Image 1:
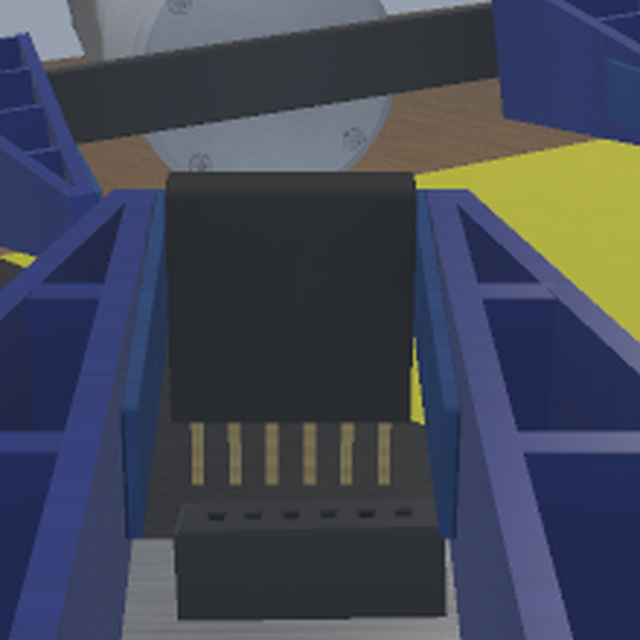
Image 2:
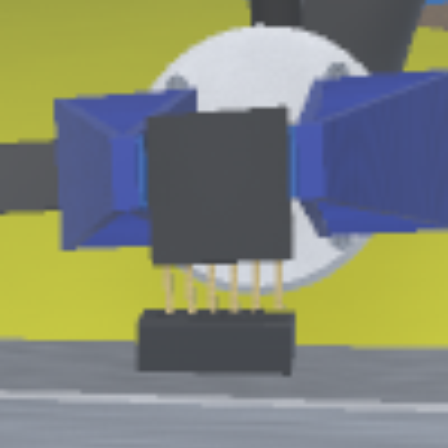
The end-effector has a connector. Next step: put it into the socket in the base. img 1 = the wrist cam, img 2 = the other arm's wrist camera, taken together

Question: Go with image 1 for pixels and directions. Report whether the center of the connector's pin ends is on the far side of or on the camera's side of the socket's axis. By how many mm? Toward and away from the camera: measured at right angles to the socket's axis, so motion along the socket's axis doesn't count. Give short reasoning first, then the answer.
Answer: Image 1: bottom at [290, 481], socket at [309, 514]
Image 2: bottom at [224, 311], socket at [215, 315]
Let g be the gap along the axis, d the offset away from image 1's camera, and s the offset to the right in image 1
s ≈ -1.6 mm
In image 1 it looks 3.1 mm out along the axis: 0.92 g + 0.4 d = 3.1
In image 2 it looks 0.7 mm out along the axis: 0.95 g - 0.31 d + 0.02 s = 0.7
Solving: g = 1.9 mm, d = 3.4 mm
Answer: 3.4 mm to the far side
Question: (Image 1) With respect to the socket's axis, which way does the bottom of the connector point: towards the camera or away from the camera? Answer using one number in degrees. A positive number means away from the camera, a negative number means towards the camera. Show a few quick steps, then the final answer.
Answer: If it were straight, the connector would be seen about 68° from end-on
It's seen about 55° from end-on
Its top leans 68 - 55 = 13° towards the camera, so its bottom points away from the camera
Answer: 13
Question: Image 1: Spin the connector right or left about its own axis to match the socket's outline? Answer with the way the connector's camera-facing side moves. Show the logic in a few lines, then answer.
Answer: Across its bottom, its midline runs from [192, 481] to [388, 481]
Matched to the socket, that would run from [193, 478] to [388, 484]
So it's rolled about 3° right
Answer: left
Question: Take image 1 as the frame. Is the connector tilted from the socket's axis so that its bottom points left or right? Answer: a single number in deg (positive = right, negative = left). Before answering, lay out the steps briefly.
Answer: Bottom at [290, 481]
30 mm back along its center line: [290, 195]
If it were straight, that would be at [276, 172]
The difference has a component of 13.2 px right
At about 11.11 px/mm, that's 13.2 / 11.11 = 1.2 mm
Its top leans asin(1.2 / 30) = 2° that way, so its bottom points left
Answer: -2
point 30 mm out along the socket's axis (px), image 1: [295, 200]
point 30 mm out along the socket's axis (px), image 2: [213, 131]
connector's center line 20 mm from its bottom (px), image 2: [219, 184]
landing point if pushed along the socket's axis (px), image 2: [224, 322]
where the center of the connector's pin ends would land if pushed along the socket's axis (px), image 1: [291, 500]
